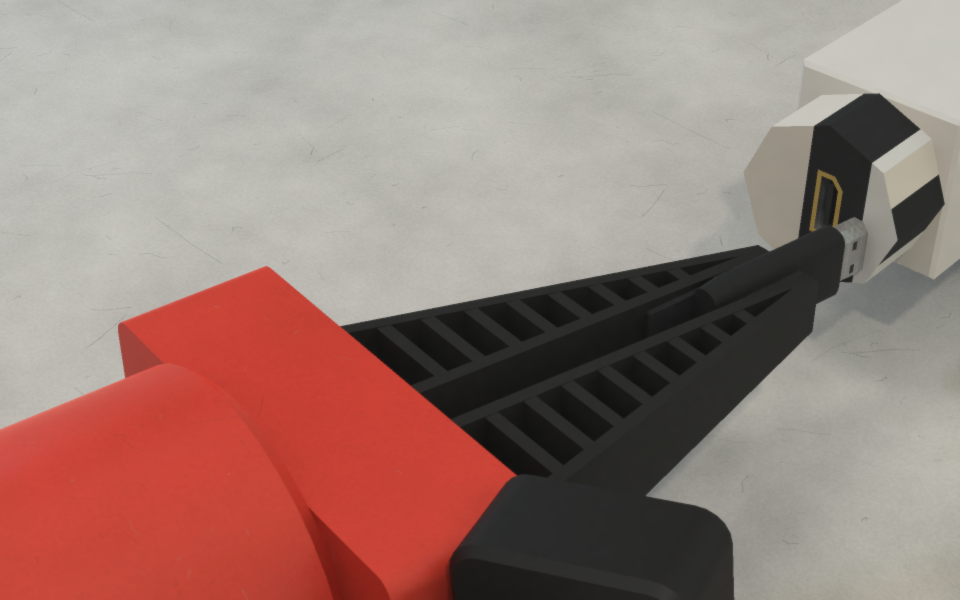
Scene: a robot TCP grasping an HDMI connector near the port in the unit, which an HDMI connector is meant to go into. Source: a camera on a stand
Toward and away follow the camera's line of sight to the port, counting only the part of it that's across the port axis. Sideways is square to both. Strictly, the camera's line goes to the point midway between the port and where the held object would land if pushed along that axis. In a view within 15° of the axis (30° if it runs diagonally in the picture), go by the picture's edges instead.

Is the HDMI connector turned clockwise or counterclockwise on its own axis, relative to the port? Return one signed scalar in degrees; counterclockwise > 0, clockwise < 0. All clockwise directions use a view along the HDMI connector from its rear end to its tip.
1
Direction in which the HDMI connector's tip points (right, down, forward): [0.80, -0.34, 0.50]
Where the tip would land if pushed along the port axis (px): (859, 245)
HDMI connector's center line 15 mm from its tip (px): (812, 269)
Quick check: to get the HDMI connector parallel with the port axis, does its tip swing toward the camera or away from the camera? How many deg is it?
Away, 6°
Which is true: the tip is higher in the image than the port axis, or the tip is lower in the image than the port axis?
Lower
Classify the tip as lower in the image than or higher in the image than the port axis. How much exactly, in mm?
Lower, 11.8 mm
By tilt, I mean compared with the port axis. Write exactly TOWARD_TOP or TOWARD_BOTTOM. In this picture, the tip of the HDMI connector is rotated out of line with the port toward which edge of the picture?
TOWARD_BOTTOM
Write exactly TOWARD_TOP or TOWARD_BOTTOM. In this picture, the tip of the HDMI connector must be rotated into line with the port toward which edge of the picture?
TOWARD_TOP
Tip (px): (858, 246)
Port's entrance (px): (826, 205)
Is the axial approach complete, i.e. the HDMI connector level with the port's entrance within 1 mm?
Yes
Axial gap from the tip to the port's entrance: 0.6 mm
